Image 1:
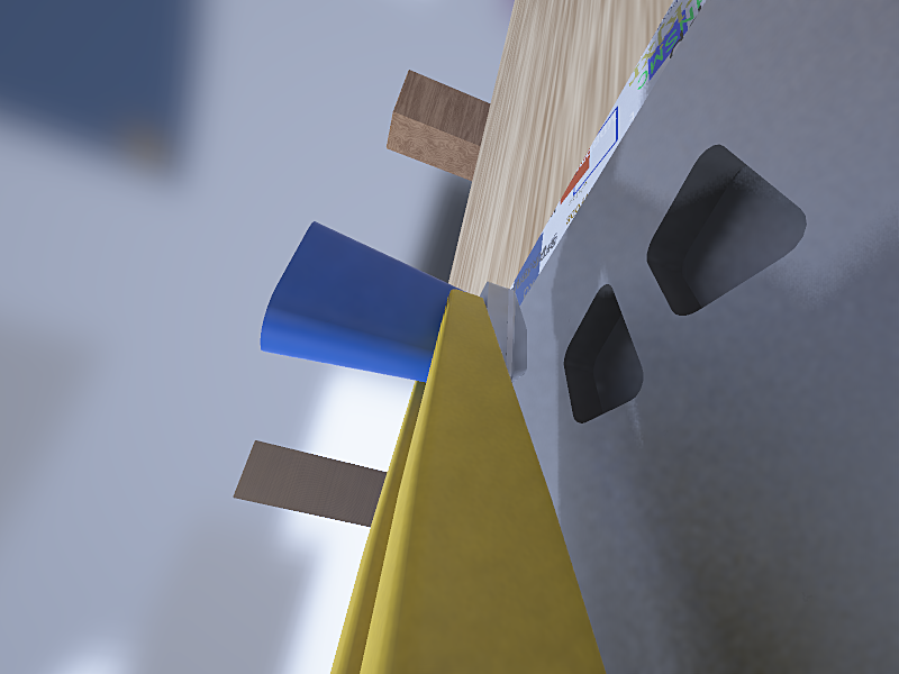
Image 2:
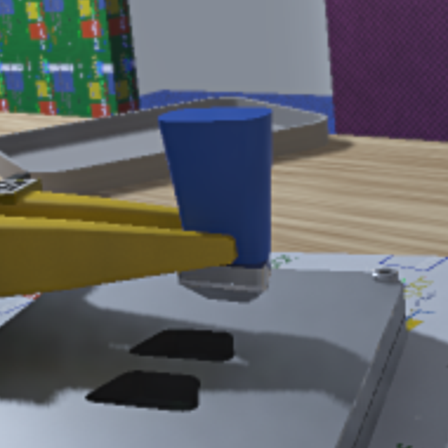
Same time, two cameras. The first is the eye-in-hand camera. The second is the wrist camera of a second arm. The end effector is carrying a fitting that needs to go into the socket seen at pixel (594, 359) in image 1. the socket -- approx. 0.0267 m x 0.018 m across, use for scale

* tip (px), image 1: [517, 357]
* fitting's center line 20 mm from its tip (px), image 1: [427, 328]
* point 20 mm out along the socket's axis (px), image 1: [490, 325]
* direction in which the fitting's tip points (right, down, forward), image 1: [0.93, 0.30, 0.19]
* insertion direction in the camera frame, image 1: [0.94, 0.29, 0.17]
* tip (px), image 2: [233, 295]
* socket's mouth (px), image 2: [188, 343]
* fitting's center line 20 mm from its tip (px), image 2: [225, 220]
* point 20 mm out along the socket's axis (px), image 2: [179, 266]
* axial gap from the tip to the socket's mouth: 8.3 mm
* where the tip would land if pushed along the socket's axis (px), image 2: [236, 326]
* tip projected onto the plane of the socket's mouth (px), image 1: [553, 368]
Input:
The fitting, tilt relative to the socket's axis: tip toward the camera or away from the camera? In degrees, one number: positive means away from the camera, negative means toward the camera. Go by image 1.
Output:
0.9
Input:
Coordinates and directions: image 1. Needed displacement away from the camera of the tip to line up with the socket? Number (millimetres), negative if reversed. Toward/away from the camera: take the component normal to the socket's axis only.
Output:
-14.7
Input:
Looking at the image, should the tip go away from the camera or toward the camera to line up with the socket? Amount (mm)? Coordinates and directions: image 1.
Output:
14.7 mm toward
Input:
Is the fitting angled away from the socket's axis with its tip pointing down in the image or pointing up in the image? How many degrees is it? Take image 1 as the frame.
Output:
1.0° down
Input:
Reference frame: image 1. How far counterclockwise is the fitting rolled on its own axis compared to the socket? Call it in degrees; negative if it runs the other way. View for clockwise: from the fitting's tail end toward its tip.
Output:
-7.9
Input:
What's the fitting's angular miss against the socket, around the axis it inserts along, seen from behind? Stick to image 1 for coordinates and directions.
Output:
7.9 degrees clockwise
